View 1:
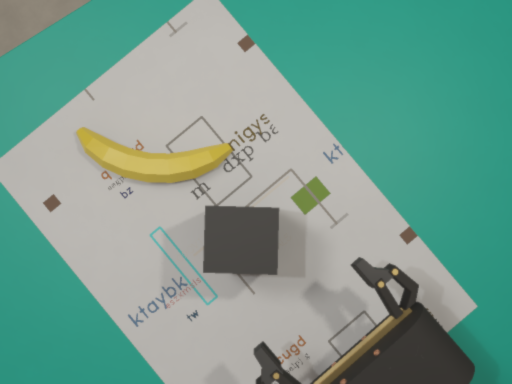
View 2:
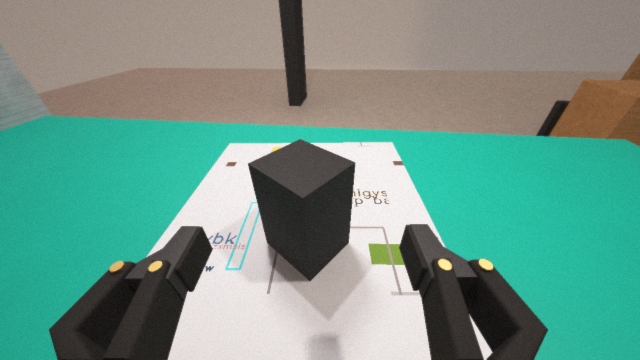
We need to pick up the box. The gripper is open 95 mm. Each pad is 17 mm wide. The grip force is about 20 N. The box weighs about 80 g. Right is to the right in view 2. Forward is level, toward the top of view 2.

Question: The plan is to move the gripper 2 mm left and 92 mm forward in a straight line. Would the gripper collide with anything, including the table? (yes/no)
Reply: yes
